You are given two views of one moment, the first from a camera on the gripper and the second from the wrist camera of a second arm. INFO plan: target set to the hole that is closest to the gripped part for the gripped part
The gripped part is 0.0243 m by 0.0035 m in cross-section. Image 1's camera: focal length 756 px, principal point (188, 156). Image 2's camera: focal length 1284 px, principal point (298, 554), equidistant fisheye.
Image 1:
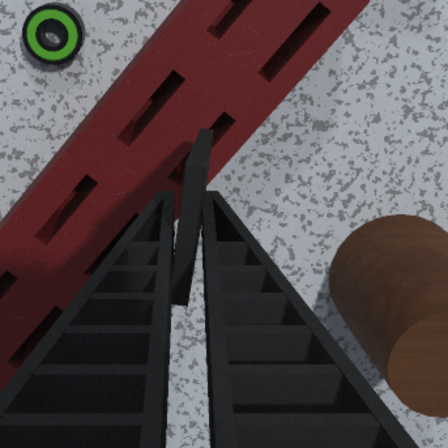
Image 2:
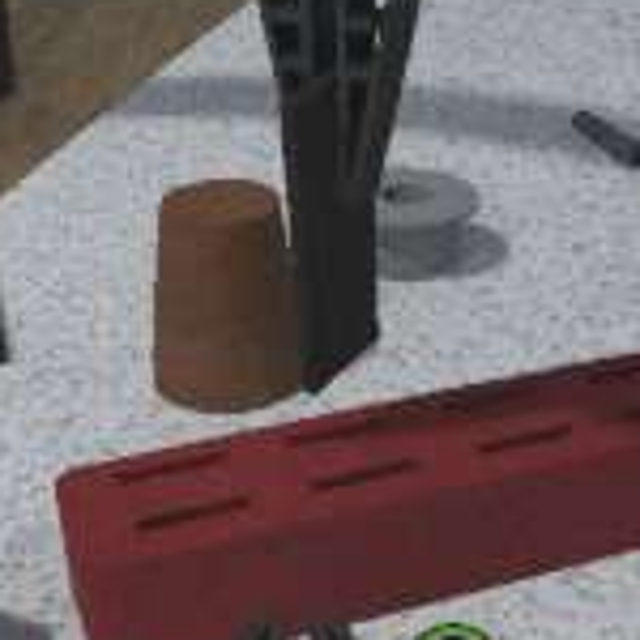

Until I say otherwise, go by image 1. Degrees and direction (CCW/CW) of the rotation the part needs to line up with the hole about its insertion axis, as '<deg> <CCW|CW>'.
33.0 CW

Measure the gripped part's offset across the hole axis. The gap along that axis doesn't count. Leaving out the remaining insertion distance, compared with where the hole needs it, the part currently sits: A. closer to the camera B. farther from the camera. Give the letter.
B

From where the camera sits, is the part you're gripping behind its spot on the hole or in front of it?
Behind

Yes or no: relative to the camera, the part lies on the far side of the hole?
Yes

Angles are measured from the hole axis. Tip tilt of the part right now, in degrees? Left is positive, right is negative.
-2.5°

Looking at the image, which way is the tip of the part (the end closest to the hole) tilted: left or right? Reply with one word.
right

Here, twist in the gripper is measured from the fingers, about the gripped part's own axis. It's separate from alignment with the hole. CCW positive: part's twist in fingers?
-7.0°

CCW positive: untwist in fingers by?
+7.0°

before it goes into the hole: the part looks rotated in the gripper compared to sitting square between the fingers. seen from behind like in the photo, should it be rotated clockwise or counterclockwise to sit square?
counterclockwise

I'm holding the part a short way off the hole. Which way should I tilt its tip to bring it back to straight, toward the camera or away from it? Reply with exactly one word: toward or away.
toward
